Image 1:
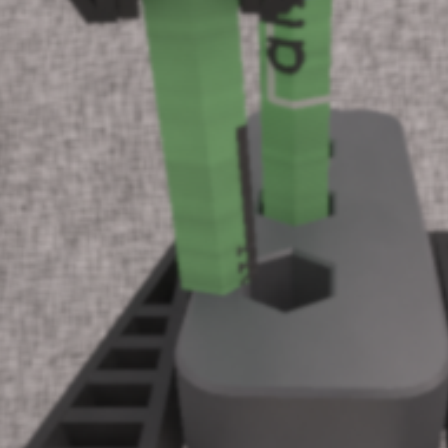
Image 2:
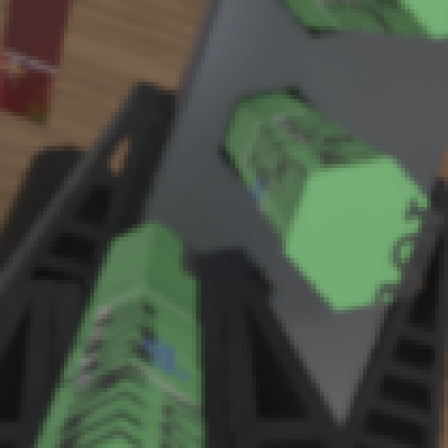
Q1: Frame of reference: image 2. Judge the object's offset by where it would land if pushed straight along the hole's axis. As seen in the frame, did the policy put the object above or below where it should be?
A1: Above
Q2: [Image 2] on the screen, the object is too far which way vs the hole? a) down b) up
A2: b
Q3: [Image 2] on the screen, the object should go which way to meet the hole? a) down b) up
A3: a
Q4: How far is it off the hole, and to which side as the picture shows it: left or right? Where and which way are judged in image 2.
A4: 9.5 mm to the left
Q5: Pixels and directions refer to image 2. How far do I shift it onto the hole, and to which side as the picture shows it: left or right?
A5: 9.5 mm to the right
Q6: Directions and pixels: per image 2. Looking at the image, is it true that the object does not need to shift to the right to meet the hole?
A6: No
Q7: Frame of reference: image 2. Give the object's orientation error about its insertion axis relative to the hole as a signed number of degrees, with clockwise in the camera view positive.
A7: -14°
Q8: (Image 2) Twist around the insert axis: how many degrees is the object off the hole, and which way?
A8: 14°, counterclockwise
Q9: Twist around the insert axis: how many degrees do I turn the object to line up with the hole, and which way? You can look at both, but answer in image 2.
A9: 14°, clockwise
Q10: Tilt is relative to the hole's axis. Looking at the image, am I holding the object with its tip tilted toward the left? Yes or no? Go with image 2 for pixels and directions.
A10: No
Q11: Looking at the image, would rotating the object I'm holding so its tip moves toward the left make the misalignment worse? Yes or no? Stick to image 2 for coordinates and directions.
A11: No
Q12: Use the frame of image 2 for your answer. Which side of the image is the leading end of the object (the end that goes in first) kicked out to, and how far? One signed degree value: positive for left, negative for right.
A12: -2°
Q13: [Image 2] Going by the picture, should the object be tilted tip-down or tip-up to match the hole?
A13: tip-up
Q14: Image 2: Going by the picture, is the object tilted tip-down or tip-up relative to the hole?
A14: tip-down
